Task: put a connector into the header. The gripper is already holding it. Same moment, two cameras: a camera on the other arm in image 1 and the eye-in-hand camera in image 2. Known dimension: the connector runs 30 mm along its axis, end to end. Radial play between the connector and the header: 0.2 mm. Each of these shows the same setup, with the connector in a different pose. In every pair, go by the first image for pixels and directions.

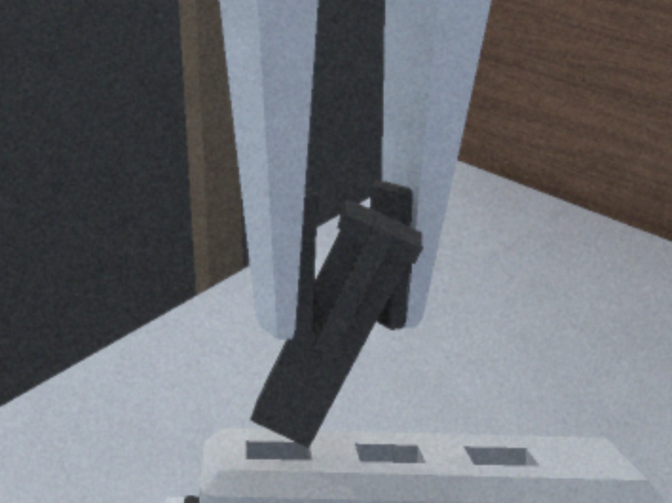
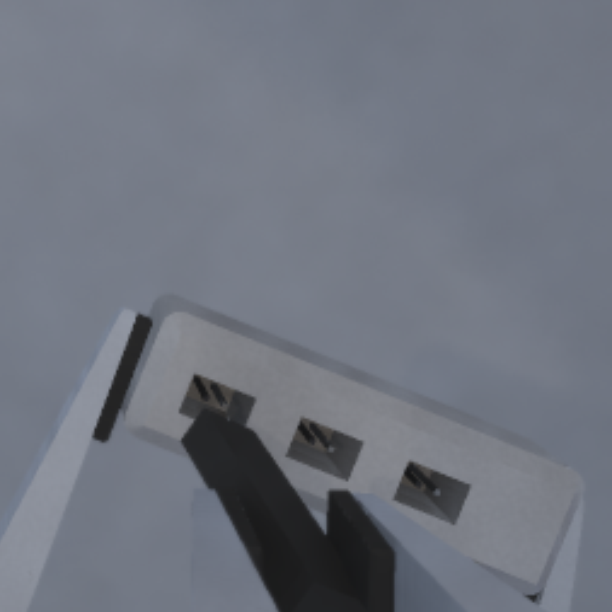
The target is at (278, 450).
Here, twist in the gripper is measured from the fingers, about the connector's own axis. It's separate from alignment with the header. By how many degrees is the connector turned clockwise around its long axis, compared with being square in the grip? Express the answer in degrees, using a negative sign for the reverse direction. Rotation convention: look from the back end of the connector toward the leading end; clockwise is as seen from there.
+32
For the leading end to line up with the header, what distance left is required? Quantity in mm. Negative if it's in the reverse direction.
0
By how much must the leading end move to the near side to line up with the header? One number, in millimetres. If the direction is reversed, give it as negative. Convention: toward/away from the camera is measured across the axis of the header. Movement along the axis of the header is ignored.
-2
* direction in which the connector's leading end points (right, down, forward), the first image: [-0.38, 0.86, 0.34]

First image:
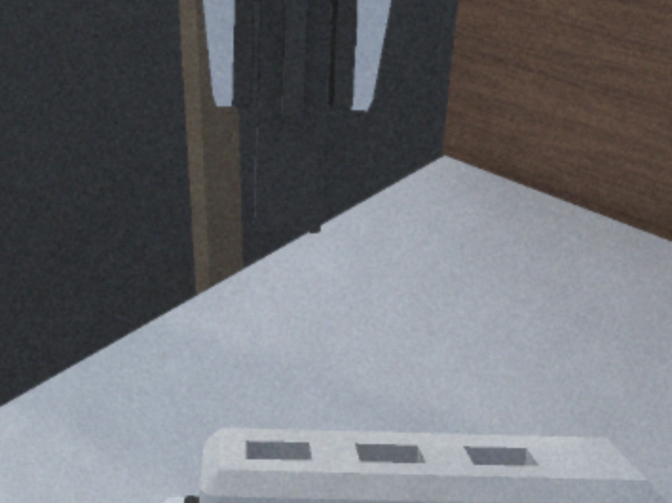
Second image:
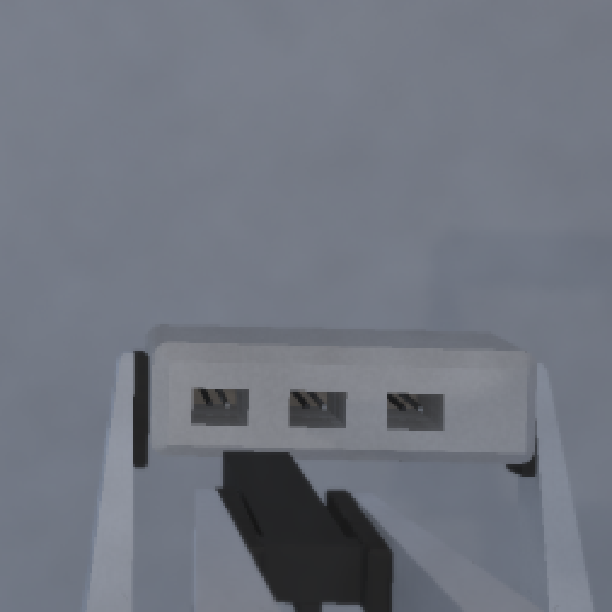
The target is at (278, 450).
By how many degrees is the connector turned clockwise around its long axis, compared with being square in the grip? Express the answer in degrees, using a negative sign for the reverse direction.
0
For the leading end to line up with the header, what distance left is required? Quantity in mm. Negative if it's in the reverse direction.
0
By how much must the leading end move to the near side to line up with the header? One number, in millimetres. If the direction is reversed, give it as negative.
0
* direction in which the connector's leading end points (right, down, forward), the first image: [-0.03, 0.99, 0.15]

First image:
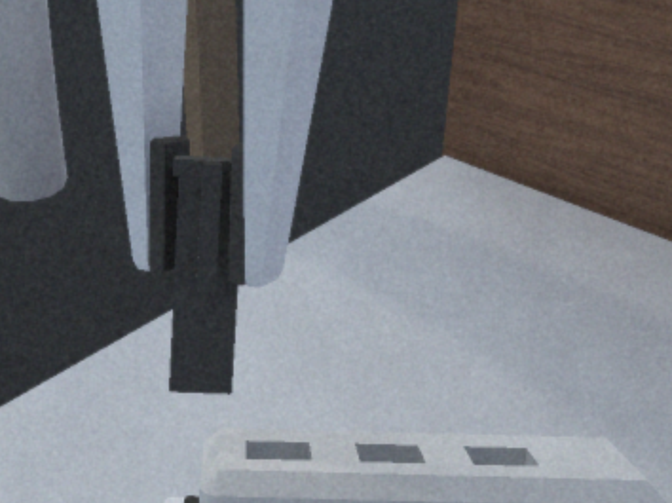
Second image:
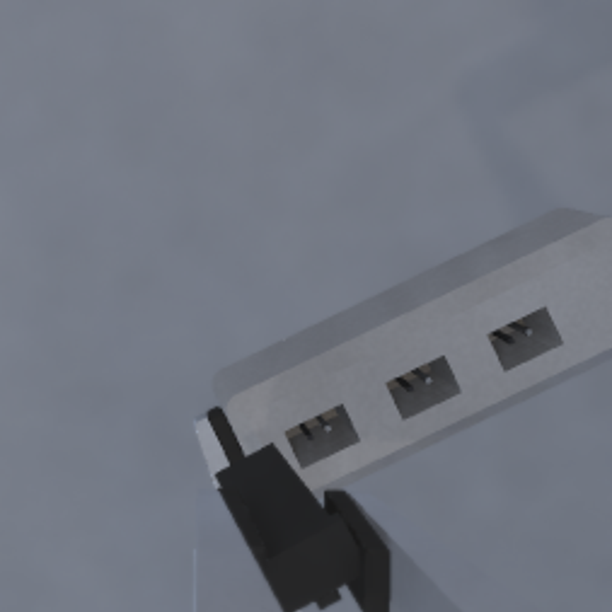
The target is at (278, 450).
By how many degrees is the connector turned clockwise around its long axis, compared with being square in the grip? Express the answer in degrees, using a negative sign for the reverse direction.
-30
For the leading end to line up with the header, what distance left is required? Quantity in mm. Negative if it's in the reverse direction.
-10
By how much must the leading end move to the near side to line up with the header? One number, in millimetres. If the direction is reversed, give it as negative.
+2
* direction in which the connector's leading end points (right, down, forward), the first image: [-0.06, 0.99, 0.12]

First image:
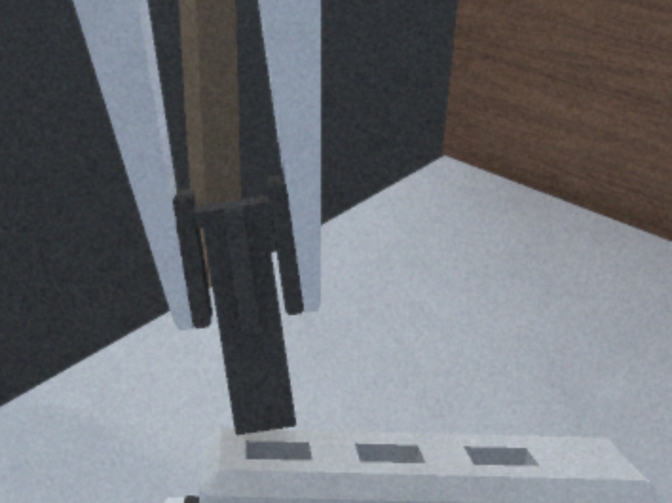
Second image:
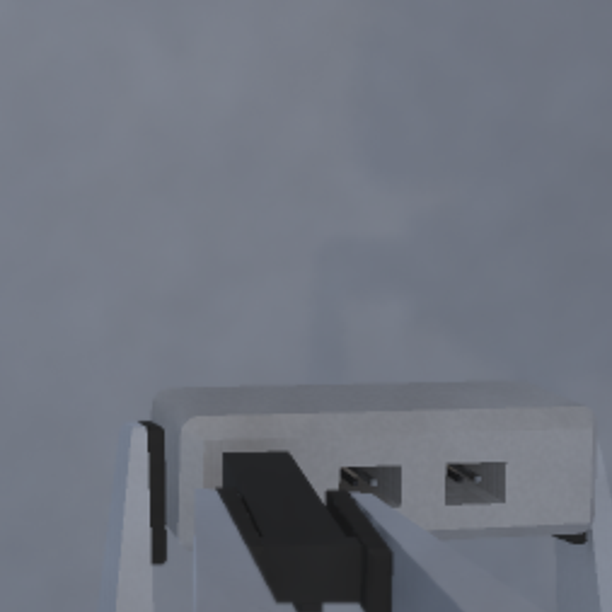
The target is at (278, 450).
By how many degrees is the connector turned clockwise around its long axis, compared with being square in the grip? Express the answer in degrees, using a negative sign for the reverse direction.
-2
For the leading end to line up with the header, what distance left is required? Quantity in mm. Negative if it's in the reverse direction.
-2
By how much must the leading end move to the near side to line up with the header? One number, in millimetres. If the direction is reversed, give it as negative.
+3
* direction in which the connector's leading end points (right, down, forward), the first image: [0.15, 0.98, 0.15]

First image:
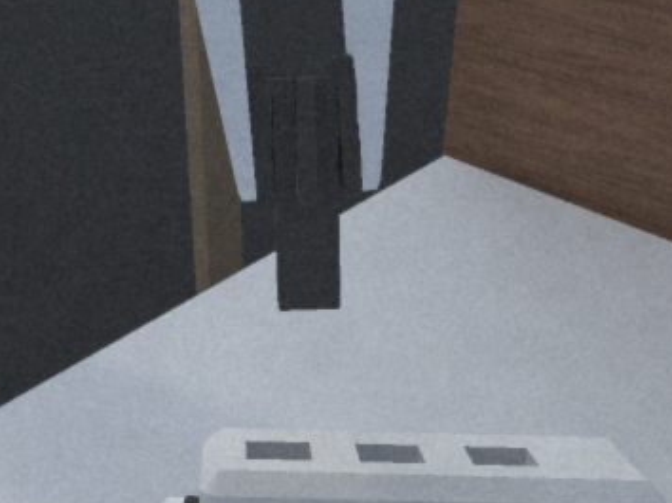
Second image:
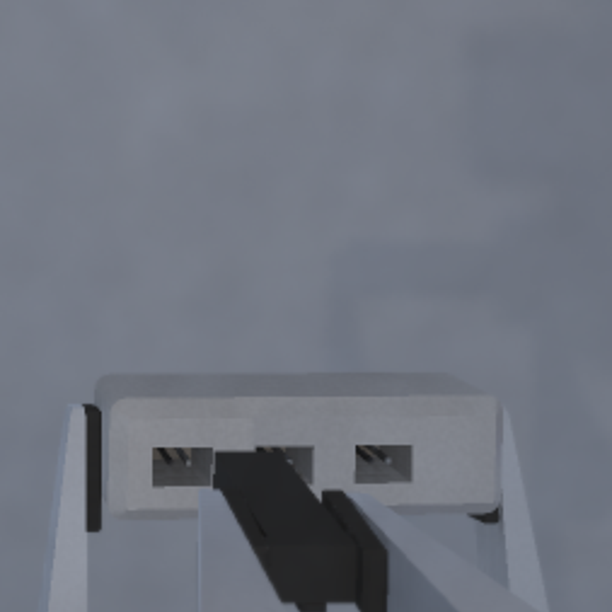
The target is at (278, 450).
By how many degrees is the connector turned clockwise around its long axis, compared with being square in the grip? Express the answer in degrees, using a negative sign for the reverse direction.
0
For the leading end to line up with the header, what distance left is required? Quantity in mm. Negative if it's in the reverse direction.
+3
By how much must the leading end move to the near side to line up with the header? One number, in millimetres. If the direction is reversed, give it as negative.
+5
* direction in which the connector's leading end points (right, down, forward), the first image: [0.04, 0.99, 0.15]

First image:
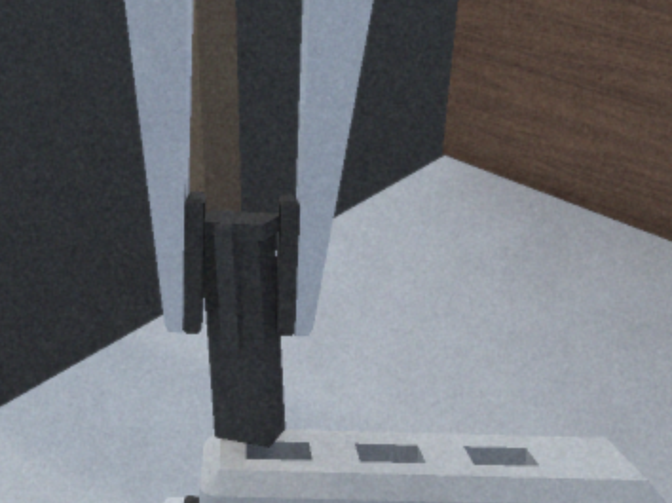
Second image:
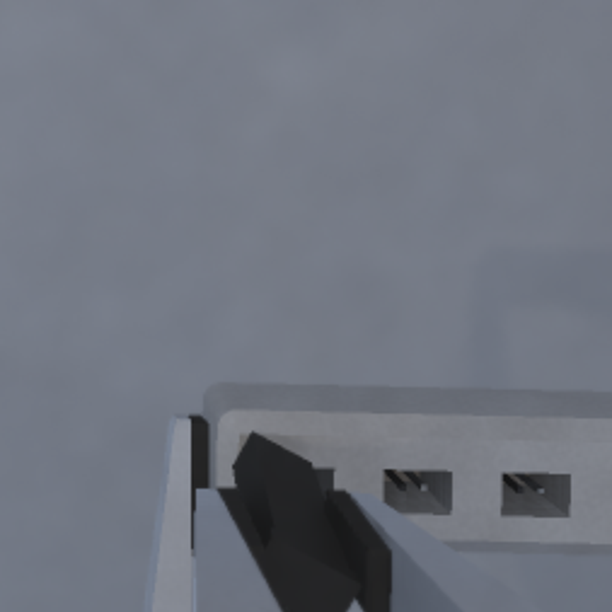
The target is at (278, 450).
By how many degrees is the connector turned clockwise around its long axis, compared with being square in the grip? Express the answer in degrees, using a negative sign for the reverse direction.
+26
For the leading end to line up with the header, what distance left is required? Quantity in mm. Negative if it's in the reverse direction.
-4
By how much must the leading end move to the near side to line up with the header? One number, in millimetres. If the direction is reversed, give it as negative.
+3
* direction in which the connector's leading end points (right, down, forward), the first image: [0.06, 0.97, 0.22]
